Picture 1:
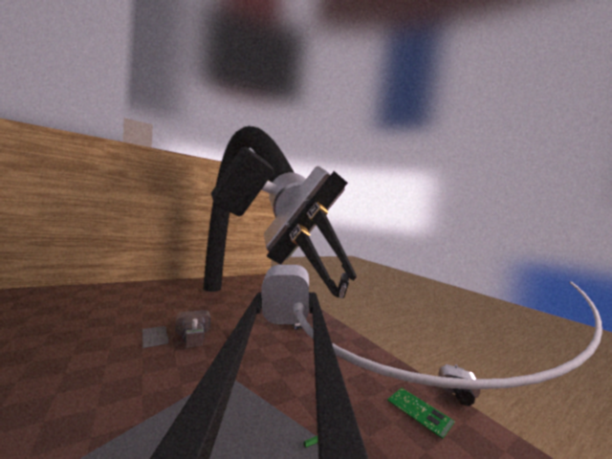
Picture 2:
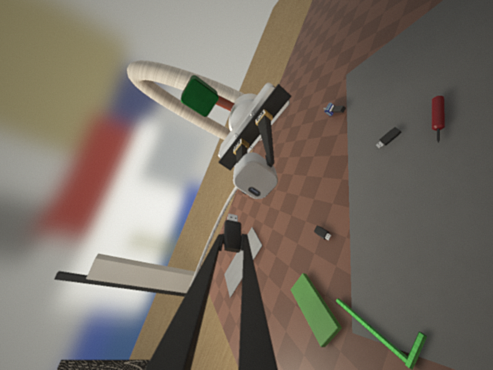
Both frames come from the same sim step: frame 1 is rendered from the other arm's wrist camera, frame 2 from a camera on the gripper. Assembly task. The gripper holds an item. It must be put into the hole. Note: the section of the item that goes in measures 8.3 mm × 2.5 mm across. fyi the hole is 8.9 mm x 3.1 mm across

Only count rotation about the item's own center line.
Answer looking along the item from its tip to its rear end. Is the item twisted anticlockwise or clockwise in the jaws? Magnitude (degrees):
anticlockwise, 23.8°
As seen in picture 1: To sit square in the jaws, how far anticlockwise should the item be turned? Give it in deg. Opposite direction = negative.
-23.8
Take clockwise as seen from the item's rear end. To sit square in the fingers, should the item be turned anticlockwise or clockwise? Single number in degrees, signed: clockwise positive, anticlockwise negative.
-23.8
